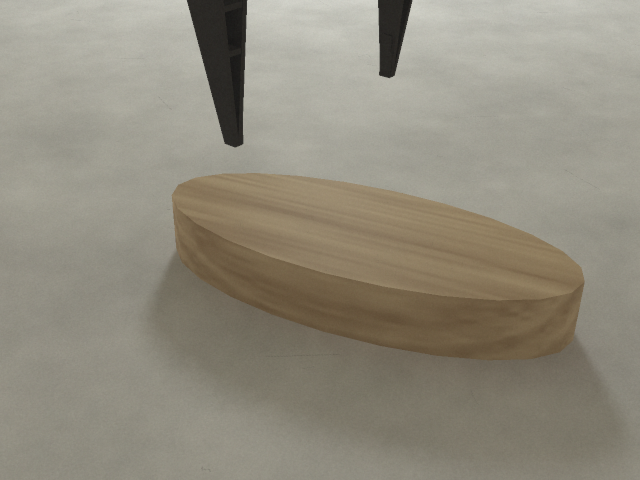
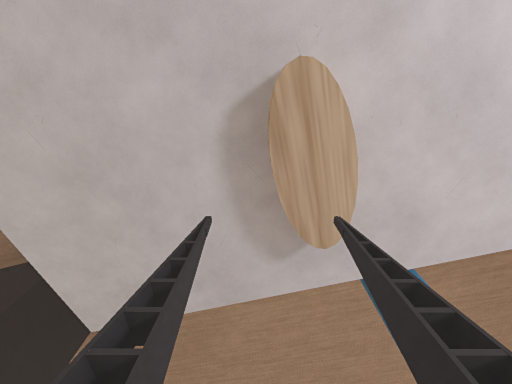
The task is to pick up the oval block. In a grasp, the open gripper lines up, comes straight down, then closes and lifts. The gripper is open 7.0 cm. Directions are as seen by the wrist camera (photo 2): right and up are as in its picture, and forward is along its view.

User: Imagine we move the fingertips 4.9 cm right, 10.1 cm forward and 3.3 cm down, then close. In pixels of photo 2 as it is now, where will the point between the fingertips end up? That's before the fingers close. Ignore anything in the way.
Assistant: (312, 238)

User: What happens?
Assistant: It slips out as the fingers close.

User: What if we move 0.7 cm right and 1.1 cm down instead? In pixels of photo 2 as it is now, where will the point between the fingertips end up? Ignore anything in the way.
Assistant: (284, 239)

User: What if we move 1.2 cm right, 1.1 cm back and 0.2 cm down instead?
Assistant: (297, 226)

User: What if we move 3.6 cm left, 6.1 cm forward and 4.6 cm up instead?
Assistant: (224, 156)

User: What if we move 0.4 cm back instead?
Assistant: (273, 220)
